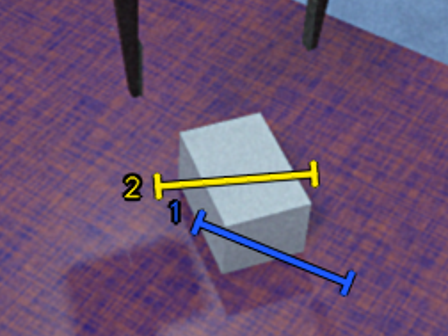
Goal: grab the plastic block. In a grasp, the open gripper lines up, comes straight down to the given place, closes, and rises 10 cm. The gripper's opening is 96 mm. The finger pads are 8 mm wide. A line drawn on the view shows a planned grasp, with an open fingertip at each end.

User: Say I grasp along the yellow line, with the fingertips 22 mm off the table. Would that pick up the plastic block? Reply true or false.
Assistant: true
